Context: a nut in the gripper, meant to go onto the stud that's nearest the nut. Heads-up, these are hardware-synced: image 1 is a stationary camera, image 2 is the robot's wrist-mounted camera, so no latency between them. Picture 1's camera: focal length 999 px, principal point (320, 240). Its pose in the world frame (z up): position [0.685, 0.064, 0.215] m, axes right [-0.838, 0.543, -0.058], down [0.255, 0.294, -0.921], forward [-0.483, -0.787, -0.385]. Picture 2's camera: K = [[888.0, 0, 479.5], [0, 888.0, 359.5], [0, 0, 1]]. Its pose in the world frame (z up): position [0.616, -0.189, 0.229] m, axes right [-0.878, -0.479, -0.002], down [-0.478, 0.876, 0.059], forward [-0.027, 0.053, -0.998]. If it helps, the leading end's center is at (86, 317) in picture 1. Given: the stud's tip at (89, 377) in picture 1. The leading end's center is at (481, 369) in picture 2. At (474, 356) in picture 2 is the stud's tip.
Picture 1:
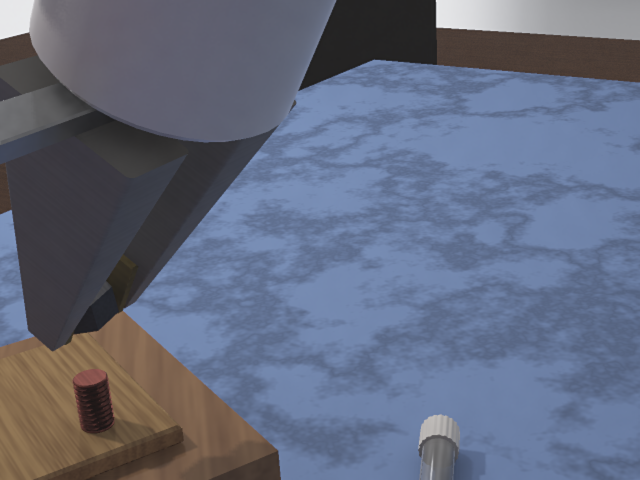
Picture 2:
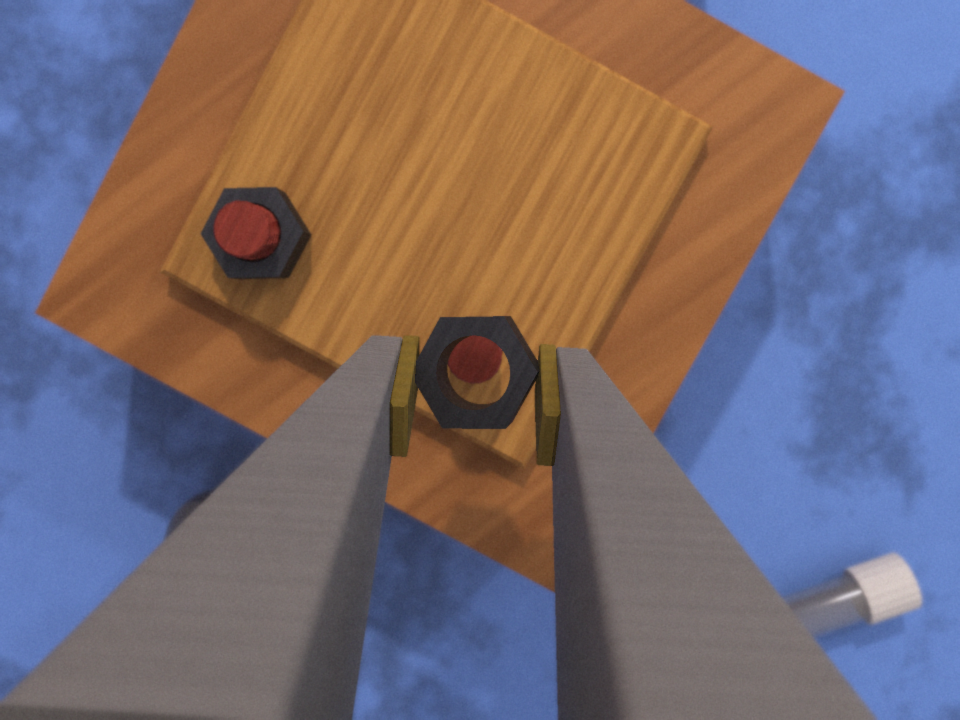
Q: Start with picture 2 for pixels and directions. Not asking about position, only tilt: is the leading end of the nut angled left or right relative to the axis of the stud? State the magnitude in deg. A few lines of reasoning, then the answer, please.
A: Leading end at (481, 369)
10 mm back along its center line: (471, 373)
If it were straight, that would be at (481, 374)
The difference has a component of 10.7 px left
At about 7.1 px/mm, that's 10.7 / 7.1 = 1.5 mm
Its tail end leans asin(1.5 / 10) = 9° that way, so its leading end points right
=> Right, 9 degrees

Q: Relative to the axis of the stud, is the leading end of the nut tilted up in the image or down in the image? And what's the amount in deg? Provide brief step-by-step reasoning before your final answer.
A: Leading end at (481, 369)
10 mm back along its center line: (471, 373)
If it were straight, that would be at (481, 374)
The difference has a component of 0.6 px up in the image
At about 7.08 px/mm, that's 0.6 / 7.08 = 0.1 mm
Its tail end leans asin(0.1 / 10) = 1° that way, so its leading end points down in the image
=> Down, 1 degree

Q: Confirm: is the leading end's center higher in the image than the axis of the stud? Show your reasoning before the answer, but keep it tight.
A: Leading end at (481, 369), stud at (474, 356)
Gap along the axis ≈ 18.4 mm
Pushed straight on, it lands at (481, 361)
Its miss has a component of 5.8 px down in the image
Scale that way ≈ 5.78 px/mm
Offset = 5.8 / 5.78 = 1.0 mm
=> No

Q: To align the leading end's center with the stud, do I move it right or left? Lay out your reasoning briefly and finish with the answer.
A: Leading end at (481, 369), stud at (474, 356)
Gap along the axis ≈ 18.4 mm
Pushed straight on, it lands at (481, 361)
Its miss has a component of 7.6 px right
Scale that way ≈ 5.79 px/mm
Offset = 7.6 / 5.79 = 1.3 mm
=> Left

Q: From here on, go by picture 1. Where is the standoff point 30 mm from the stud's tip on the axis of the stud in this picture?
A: (73, 280)

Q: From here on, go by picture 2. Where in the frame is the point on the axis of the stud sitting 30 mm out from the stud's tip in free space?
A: (472, 367)

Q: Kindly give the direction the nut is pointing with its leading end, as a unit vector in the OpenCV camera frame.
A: [0.15, -0.05, 0.99]

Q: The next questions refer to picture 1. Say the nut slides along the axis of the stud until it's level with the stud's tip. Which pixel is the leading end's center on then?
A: (95, 375)

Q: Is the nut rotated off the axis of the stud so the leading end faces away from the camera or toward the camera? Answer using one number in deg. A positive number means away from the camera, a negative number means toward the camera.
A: 6

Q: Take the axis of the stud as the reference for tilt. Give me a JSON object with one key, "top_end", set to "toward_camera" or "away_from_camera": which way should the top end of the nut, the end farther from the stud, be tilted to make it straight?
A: {"top_end": "away_from_camera"}
